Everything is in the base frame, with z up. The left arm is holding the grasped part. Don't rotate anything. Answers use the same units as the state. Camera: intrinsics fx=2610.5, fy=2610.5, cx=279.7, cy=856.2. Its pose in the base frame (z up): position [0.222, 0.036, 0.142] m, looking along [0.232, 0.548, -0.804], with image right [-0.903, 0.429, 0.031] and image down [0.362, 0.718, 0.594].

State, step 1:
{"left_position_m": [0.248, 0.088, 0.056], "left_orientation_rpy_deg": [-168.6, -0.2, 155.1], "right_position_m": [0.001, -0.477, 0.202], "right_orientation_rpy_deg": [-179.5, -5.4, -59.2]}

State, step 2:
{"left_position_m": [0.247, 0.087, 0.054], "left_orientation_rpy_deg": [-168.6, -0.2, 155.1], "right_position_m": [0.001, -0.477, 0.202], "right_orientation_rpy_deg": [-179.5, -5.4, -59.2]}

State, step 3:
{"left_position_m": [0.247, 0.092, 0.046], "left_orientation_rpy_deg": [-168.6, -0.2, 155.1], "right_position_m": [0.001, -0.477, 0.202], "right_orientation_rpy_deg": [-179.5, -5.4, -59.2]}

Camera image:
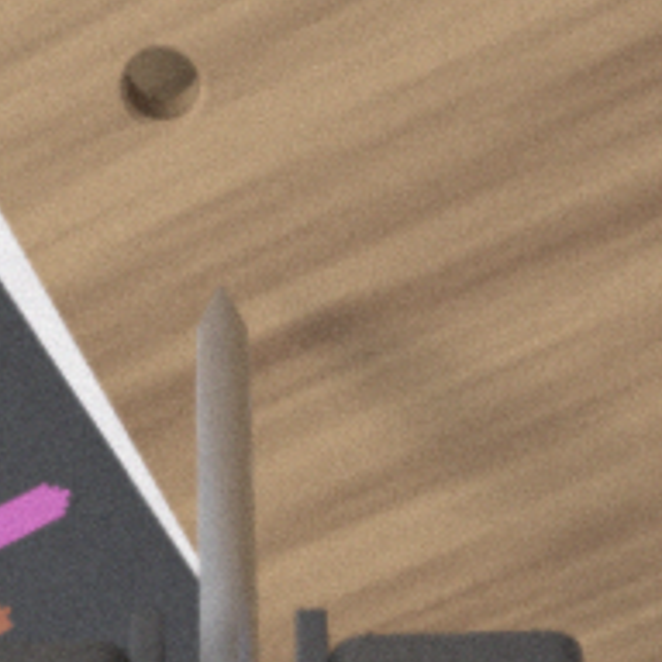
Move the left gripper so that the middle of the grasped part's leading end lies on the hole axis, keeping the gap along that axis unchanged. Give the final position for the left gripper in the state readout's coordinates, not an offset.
[0.245, 0.082, 0.046]
